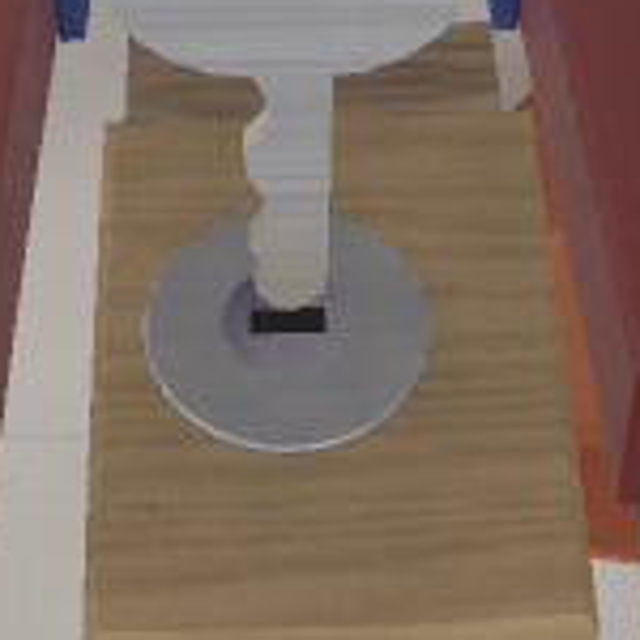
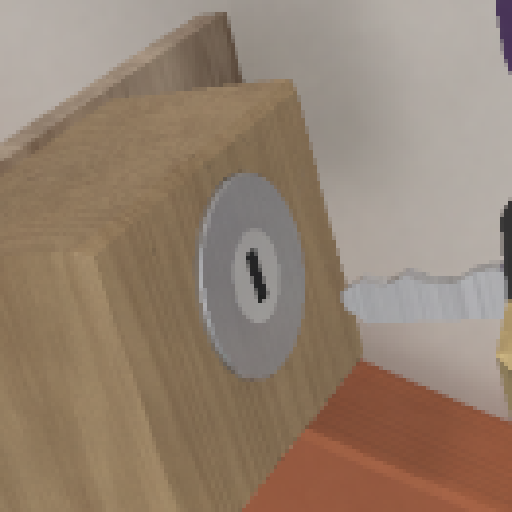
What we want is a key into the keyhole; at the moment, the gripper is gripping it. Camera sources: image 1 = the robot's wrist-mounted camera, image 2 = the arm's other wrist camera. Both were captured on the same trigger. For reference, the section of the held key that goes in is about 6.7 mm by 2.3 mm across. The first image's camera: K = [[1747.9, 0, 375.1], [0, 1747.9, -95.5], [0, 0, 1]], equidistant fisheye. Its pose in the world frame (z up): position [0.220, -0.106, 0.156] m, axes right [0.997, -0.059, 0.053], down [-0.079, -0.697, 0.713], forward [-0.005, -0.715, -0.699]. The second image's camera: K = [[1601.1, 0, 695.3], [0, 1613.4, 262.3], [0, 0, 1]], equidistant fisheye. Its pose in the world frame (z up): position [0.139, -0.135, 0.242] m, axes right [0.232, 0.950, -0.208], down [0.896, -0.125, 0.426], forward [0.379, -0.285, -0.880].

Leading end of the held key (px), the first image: (287, 297)
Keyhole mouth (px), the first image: (287, 320)
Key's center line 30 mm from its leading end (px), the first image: (286, 71)
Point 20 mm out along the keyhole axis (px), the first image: (283, 205)
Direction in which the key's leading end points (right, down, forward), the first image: [-0.04, 0.72, 0.69]
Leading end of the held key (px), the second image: (345, 297)
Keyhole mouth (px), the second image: (256, 276)
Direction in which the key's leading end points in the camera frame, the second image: [-0.97, 0.05, 0.22]
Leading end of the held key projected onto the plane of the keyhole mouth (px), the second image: (230, 303)
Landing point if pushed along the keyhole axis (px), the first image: (291, 393)
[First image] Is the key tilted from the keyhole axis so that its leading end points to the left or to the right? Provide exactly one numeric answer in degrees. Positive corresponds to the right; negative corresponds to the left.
-1
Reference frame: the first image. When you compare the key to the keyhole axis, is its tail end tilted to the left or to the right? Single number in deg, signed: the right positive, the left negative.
1
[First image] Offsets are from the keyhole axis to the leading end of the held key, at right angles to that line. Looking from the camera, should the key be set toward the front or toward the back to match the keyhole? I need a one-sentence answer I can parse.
It should be set toward the back.
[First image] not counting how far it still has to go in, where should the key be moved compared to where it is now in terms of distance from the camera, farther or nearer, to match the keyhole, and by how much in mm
farther, 8.1 mm
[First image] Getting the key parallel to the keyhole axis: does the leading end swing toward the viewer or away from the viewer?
Away
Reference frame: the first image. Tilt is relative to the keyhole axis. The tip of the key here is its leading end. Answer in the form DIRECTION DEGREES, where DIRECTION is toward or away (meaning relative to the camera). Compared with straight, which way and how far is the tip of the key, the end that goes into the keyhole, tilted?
toward 2
